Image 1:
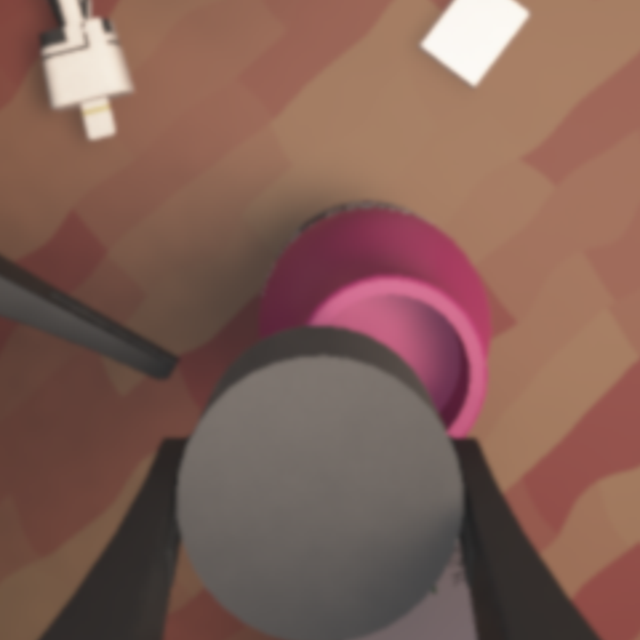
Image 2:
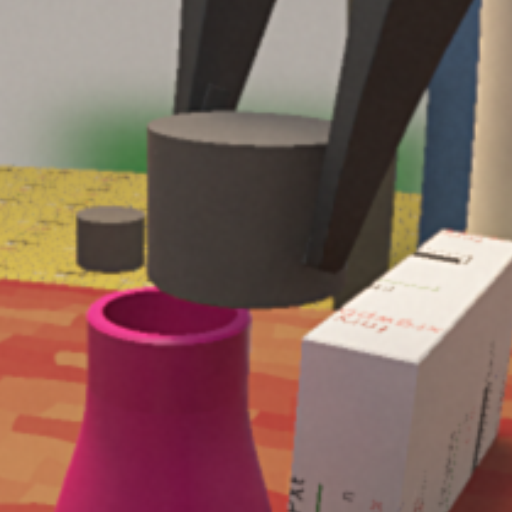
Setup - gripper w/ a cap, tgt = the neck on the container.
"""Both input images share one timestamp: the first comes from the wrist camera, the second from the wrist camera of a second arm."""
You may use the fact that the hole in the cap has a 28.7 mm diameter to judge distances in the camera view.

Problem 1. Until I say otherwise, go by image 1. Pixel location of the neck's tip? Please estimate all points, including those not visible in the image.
(390, 374)

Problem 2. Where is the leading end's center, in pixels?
(319, 445)

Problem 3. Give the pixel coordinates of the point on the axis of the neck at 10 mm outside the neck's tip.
(394, 388)

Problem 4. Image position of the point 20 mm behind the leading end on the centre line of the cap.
(319, 487)

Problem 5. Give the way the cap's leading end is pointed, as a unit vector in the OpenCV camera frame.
[0.00, 0.02, 1.00]

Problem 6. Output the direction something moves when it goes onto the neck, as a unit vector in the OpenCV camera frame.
[0.00, 0.02, 1.00]

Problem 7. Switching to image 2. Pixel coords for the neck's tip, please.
(169, 311)

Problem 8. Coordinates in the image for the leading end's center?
(246, 276)

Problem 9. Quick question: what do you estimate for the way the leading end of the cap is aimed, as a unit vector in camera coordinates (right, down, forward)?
[0.01, 0.96, 0.29]

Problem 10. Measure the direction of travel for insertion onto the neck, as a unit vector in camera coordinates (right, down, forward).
[0.01, 0.96, 0.29]

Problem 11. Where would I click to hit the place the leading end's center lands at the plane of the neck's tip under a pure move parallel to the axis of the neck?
(244, 319)

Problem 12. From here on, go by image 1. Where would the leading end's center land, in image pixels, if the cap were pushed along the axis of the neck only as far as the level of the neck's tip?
(319, 432)

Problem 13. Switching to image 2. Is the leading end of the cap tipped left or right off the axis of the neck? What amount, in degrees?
0°

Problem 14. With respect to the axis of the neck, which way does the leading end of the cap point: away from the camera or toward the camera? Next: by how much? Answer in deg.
0°

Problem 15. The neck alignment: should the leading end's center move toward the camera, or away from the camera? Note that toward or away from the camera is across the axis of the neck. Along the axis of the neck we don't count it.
Away

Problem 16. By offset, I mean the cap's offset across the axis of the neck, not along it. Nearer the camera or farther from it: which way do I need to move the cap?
Farther from it.

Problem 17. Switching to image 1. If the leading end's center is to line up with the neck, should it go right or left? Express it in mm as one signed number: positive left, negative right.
-10.1

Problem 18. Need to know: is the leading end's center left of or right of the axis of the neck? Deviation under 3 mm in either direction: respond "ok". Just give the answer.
Left

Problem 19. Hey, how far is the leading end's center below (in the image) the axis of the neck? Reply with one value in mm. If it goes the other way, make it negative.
8.2
